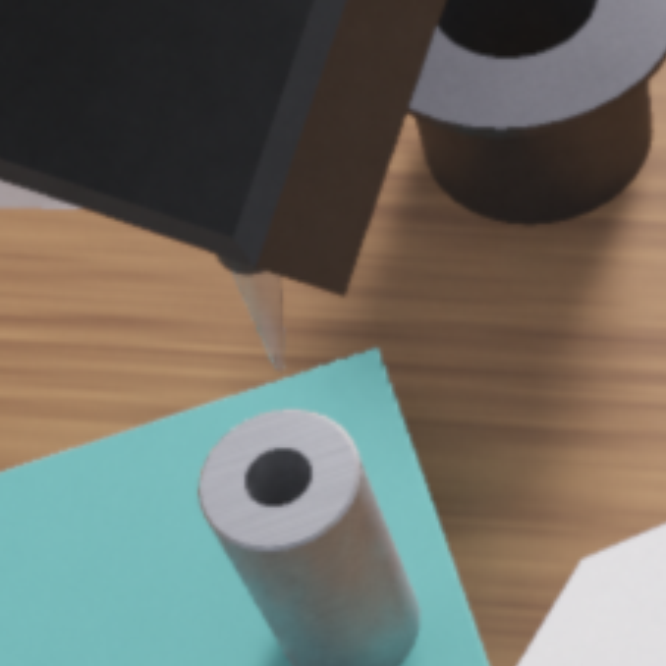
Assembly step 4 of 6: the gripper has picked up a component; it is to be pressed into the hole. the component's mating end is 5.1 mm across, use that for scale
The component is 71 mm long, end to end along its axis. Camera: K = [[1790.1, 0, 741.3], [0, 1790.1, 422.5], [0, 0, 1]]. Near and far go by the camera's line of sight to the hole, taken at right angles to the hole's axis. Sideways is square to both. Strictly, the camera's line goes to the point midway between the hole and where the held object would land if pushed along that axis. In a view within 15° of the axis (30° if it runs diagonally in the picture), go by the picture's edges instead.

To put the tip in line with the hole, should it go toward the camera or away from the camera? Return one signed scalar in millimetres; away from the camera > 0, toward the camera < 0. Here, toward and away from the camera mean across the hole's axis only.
-4.2

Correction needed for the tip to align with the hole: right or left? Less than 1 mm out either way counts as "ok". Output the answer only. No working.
left

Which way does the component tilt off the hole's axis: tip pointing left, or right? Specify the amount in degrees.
5.9° left

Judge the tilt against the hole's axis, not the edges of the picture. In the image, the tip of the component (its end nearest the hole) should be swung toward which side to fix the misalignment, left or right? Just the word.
right

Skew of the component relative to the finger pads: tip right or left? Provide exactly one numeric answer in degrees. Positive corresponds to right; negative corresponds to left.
-4.7
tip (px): (280, 368)
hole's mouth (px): (278, 477)
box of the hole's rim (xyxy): [244, 447, 312, 507]
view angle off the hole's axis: 32.7°
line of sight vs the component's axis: 35.1°
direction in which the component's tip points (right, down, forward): [-0.08, 0.54, 0.84]
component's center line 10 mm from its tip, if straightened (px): (255, 312)
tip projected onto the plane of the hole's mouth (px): (306, 428)
